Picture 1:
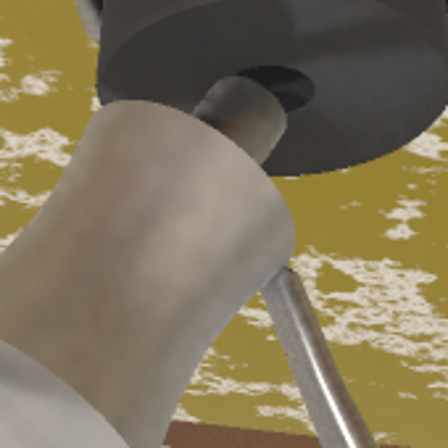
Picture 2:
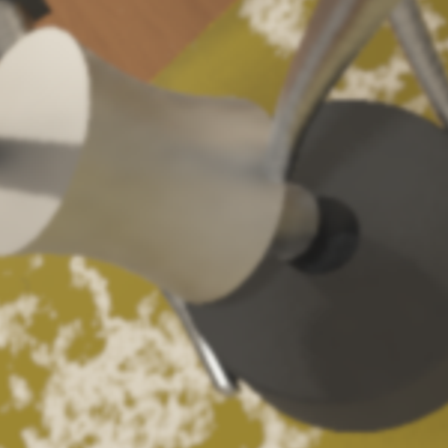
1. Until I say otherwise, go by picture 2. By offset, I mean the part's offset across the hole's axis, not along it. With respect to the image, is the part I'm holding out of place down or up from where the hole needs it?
up
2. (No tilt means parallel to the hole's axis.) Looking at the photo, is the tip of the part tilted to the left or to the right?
To the right.
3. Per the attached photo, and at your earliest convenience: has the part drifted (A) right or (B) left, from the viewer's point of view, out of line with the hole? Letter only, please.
B
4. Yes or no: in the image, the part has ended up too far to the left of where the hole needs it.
Yes
